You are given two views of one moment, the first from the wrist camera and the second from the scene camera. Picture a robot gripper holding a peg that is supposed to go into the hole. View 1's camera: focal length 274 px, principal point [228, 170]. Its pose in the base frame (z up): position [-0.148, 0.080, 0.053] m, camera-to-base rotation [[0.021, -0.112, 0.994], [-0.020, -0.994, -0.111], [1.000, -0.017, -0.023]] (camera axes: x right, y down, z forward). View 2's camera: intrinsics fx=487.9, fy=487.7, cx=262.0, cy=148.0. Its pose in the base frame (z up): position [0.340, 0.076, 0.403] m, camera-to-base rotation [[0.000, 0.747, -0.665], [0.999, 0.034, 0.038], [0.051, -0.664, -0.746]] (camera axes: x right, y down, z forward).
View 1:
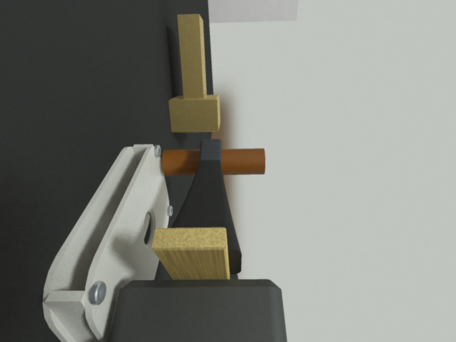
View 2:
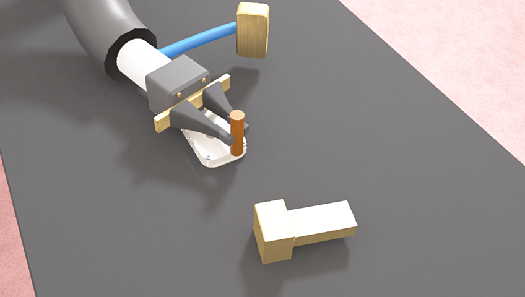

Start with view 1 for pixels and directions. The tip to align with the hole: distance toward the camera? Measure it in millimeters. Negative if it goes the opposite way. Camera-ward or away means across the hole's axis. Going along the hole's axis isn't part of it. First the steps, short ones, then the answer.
View 1: tip at [165, 163], hole at [149, 228]
View 2: tip at [236, 151], hole at [212, 132]
Let g be the gap along the axis, d the offset away from view 1's camera, and s the offset downward in view 1
s ≈ -32.3 mm
In view 1 it looks 6.6 mm out along the axis: 0.96 g + 0.29 d + 0.04 s = 6.6
In view 2 it looks -20.3 mm out along the axis: 0.69 g - 0.7 d + 0.2 s = -20.3
Solving: g = 1.7 mm, d = 21.5 mm
Final answer: 21.5
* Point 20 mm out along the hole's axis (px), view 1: [193, 227]
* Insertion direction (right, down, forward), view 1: [-1.00, 0.02, 0.02]
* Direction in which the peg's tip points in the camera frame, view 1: [-1.00, 0.02, 0.02]
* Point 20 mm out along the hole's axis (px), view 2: [211, 120]
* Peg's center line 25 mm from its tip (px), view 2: [236, 135]
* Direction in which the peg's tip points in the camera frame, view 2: [-0.05, 0.66, 0.75]
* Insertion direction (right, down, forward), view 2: [-0.05, 0.66, 0.75]
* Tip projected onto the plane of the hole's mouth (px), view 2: [236, 152]
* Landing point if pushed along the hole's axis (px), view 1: [162, 163]
